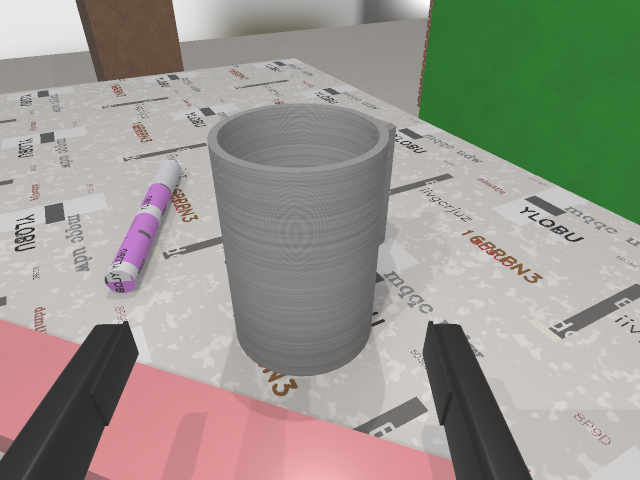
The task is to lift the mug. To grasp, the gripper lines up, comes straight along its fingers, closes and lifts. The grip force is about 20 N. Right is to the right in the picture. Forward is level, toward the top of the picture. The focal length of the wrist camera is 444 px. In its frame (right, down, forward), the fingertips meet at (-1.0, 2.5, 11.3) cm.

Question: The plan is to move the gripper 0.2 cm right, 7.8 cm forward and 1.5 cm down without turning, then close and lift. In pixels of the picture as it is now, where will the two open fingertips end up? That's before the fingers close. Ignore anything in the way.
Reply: (211, 221) and (388, 221)

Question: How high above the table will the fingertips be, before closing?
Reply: 6.6 cm

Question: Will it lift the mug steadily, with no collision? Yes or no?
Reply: Yes

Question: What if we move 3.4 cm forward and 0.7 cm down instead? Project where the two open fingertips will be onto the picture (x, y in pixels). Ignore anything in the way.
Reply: (174, 272) and (401, 272)

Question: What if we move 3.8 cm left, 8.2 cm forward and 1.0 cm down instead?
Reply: (115, 206) and (292, 206)
